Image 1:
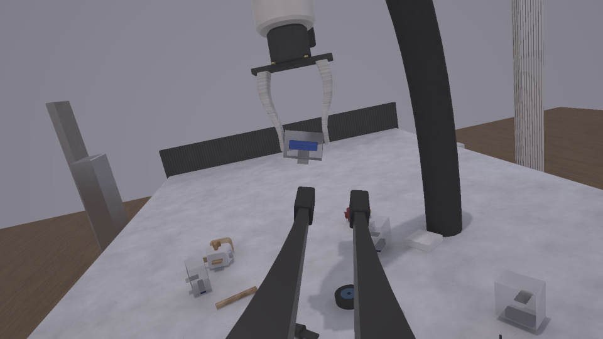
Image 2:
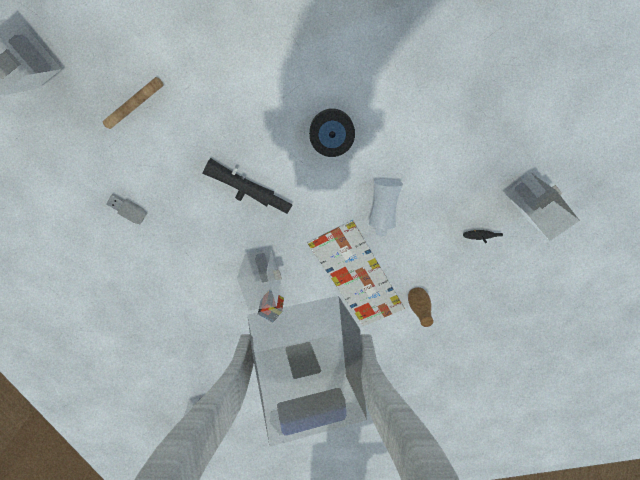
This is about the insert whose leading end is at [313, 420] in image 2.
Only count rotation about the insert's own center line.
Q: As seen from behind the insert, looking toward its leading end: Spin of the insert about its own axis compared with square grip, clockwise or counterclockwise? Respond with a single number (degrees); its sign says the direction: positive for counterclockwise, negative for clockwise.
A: 14

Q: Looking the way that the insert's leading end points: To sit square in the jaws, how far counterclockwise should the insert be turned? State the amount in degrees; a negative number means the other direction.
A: -14

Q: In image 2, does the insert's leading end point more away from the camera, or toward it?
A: Away
